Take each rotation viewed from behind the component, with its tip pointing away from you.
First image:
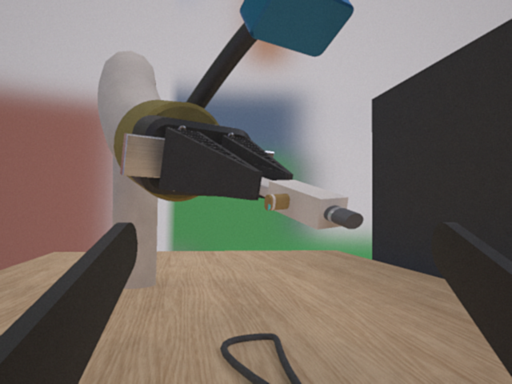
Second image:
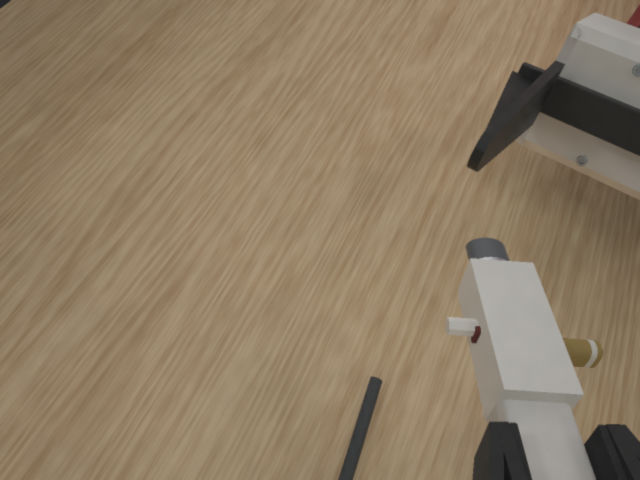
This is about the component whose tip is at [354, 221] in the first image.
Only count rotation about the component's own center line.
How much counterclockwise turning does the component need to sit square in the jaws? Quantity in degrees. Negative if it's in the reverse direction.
5
